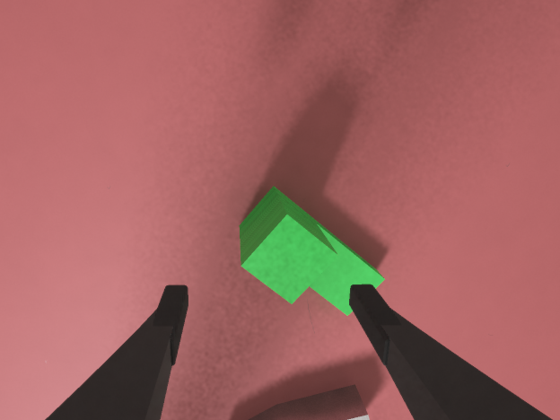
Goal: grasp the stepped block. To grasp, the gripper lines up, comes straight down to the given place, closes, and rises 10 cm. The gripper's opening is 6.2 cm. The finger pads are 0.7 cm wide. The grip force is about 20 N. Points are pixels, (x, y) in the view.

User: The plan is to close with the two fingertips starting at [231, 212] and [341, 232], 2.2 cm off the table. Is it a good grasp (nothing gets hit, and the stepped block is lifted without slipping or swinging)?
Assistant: Yes.
